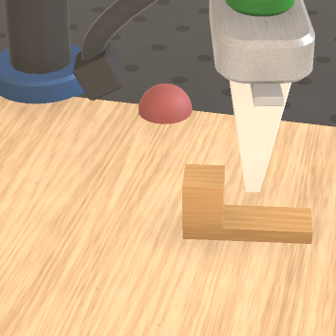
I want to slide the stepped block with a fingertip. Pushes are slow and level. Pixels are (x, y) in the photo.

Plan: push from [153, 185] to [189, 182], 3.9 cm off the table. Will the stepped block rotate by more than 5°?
No.

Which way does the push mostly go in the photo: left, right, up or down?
right
